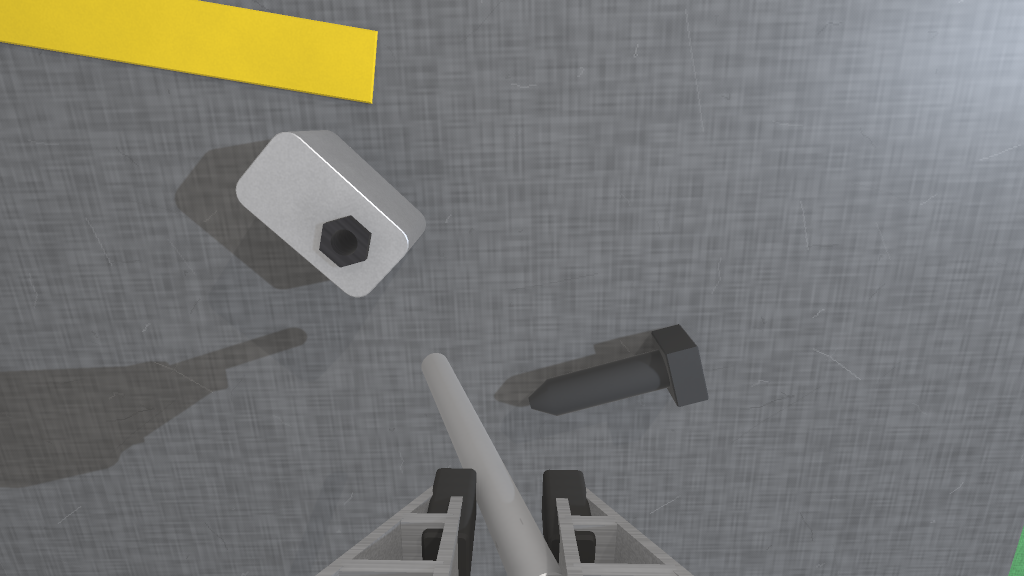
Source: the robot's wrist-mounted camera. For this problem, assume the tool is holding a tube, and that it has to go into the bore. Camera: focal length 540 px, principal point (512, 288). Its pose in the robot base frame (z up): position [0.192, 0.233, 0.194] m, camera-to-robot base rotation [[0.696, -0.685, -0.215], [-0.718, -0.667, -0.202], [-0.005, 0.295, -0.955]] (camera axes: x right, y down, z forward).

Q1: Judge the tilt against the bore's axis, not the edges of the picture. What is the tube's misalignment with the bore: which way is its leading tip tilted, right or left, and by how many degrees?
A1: Left, 19.3 degrees
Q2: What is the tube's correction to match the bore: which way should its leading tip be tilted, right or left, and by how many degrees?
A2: Right, 19.3 degrees
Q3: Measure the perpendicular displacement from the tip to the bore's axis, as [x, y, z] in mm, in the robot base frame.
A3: [2.6, 42.1, 0.0]
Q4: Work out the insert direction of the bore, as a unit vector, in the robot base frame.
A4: [0.00, 0.00, -1.00]
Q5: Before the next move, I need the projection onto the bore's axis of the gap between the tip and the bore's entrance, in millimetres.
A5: 18.6
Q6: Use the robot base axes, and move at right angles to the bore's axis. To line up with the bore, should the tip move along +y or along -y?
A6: +y
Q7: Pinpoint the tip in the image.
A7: (434, 365)
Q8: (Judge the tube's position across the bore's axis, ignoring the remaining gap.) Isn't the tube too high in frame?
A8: No
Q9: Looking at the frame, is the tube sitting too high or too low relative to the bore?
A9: Too low
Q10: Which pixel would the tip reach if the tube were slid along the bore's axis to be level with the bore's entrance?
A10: (443, 339)
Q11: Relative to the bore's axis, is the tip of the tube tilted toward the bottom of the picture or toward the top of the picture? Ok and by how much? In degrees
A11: 0.2° up
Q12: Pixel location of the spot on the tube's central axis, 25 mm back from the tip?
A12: (455, 408)
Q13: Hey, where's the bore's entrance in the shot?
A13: (344, 242)
